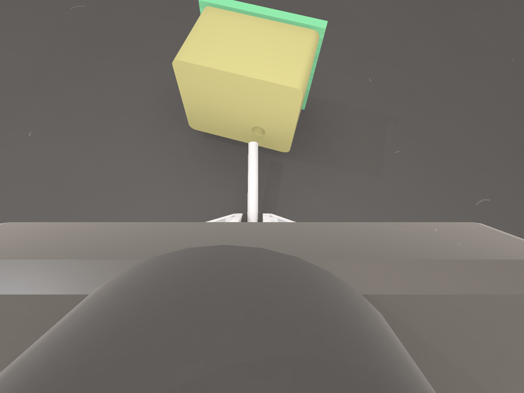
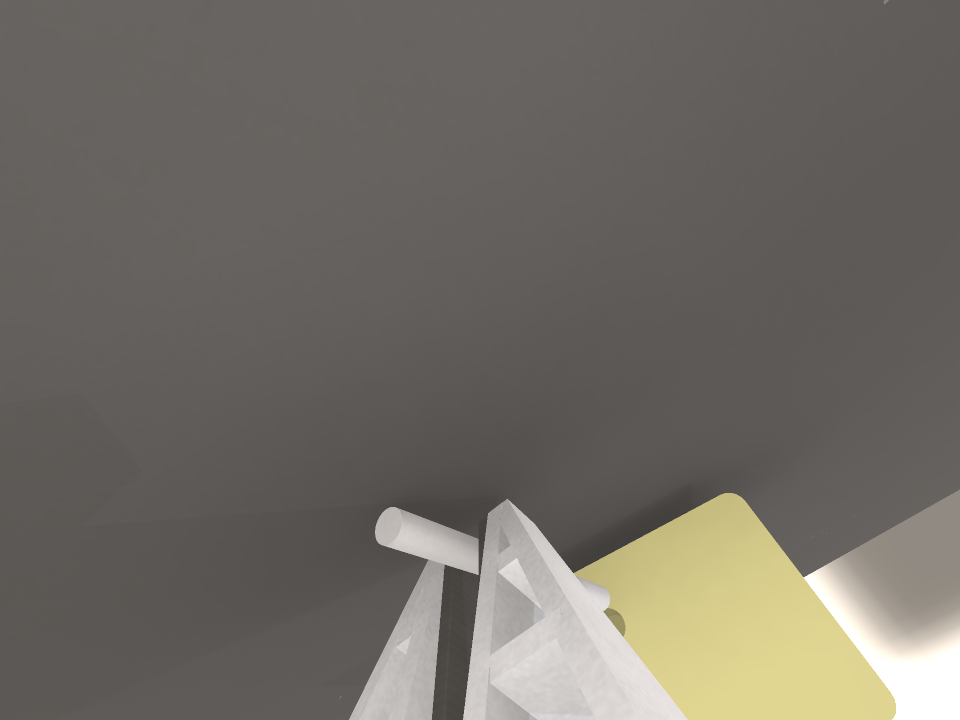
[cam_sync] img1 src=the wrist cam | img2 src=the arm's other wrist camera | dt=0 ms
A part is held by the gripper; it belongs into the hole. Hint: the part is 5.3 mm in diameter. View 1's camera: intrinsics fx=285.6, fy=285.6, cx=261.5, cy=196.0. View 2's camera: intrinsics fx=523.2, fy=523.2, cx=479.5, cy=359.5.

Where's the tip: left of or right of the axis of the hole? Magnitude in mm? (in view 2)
0.8 mm left
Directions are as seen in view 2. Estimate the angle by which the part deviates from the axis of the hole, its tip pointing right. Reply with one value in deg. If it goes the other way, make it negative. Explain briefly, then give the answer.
Tip at [598, 598]
50 mm back along its center line: [450, 547]
If it were straight, that would be at [544, 552]
The difference has a component of 99.8 px left
At about 6.44 px/mm, that's 99.8 / 6.44 = 15.5 mm
Its tail end leans asin(15.5 / 50) = 18° that way, so its tip points right
Answer: 18
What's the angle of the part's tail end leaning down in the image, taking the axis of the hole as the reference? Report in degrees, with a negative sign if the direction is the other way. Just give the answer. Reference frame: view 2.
-3
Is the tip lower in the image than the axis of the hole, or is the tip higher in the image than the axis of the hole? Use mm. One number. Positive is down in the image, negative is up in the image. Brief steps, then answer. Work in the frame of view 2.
Tip at [598, 598], hole at [608, 625]
Gap along the axis ≈ 5.2 mm
Pushed straight in, it lands at [602, 601]
Its miss has a component of 24.7 px up in the image
Scale that way ≈ 5.0 px/mm
Offset = 24.7 / 5.0 = 4.9 mm
Answer: -4.9
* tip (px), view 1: [253, 143]
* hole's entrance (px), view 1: [258, 131]
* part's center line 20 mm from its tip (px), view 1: [253, 179]
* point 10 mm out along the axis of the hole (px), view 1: [253, 146]
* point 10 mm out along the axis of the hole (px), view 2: [602, 621]
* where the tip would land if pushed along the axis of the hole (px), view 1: [255, 136]
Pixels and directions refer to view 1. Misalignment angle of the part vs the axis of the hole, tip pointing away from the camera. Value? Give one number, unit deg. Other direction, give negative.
-7
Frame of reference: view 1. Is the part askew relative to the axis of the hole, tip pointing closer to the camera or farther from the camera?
closer
